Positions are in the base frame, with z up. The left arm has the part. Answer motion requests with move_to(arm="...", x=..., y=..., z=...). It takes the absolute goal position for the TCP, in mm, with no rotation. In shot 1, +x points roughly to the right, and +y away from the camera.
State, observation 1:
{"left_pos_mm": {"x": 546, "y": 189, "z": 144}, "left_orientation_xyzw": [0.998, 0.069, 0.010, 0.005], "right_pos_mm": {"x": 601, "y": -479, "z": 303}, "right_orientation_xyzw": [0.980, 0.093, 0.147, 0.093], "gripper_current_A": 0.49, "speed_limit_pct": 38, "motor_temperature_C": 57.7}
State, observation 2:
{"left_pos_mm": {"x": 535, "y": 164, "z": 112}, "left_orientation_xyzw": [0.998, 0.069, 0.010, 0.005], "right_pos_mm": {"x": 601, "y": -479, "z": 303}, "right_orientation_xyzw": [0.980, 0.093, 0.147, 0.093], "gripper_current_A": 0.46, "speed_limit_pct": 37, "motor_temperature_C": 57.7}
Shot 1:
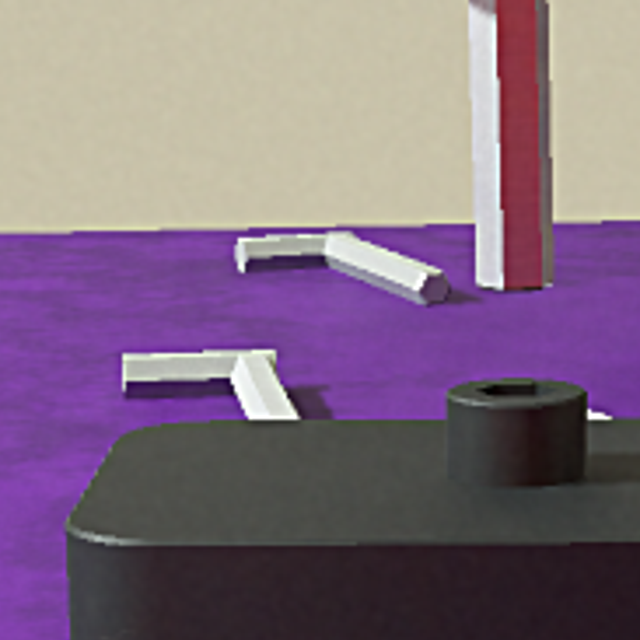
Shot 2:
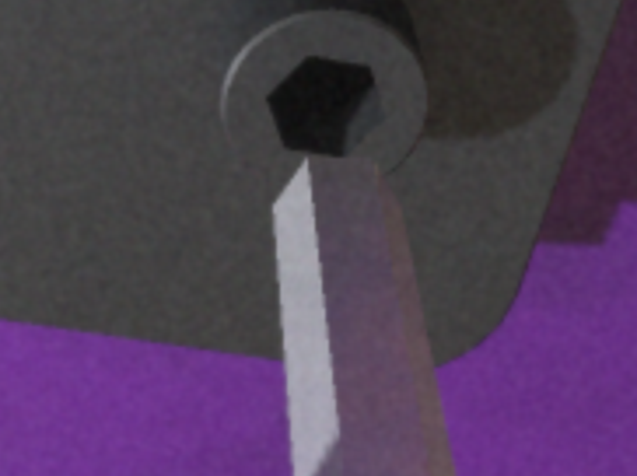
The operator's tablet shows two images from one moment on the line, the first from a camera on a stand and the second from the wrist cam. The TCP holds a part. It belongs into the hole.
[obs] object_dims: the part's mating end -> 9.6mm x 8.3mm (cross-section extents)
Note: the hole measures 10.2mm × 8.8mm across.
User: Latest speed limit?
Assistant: 37%

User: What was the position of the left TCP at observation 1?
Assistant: {"x": 546, "y": 189, "z": 144}

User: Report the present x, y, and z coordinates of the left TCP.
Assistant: {"x": 535, "y": 164, "z": 112}

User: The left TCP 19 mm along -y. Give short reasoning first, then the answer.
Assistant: Now at {"x": 535, "y": 164, "z": 112}
Move by {"x": 0, "y": -19, "z": 0}
x: 535 + 0 = 535
y: 164 - 19 = 145
z: 112 + 0 = 112
=> move_to(arm="left", x=535, y=145, z=112)
